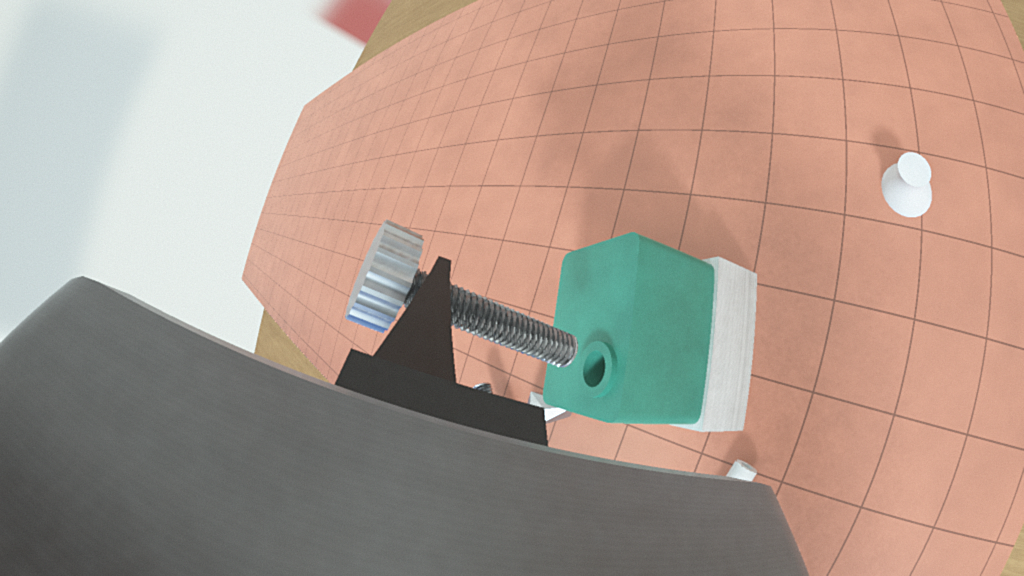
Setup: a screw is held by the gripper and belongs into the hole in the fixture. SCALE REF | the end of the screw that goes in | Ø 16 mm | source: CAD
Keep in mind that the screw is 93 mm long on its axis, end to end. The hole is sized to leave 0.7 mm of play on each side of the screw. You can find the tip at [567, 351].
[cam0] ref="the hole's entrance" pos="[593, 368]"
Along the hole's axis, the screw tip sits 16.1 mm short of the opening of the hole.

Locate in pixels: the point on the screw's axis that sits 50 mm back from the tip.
[469, 312]
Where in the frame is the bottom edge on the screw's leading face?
[562, 366]
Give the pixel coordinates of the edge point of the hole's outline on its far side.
[583, 367]
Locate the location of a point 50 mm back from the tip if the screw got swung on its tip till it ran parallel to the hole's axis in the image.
[460, 332]
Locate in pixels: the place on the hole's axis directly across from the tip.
[565, 364]
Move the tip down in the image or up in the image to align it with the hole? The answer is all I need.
down
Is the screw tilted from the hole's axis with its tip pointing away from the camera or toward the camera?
away
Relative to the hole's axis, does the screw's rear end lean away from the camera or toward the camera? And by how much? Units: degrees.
toward, 5°
